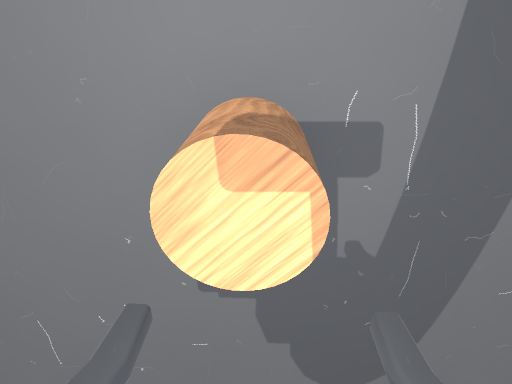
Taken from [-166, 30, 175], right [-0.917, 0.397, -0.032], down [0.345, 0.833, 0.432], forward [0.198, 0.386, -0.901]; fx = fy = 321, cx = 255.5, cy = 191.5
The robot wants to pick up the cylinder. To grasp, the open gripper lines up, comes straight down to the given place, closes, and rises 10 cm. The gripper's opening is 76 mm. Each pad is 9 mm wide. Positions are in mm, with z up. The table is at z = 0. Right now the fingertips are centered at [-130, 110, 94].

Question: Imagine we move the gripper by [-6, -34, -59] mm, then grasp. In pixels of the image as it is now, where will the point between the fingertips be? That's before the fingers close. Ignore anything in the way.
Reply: [246, 165]

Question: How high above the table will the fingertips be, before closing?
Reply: 34 mm

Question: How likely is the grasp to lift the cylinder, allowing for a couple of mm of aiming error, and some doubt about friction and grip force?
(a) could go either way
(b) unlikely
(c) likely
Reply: c

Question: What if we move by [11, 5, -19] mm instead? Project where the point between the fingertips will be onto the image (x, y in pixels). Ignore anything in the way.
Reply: [241, 296]

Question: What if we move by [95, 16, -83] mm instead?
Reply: [140, 274]

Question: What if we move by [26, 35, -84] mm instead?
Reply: [247, 262]

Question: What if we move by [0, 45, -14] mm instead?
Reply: [300, 361]

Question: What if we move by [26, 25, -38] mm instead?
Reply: [233, 306]

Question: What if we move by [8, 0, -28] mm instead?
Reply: [244, 271]

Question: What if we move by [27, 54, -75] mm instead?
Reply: [256, 294]

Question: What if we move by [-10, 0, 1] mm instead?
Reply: [287, 312]
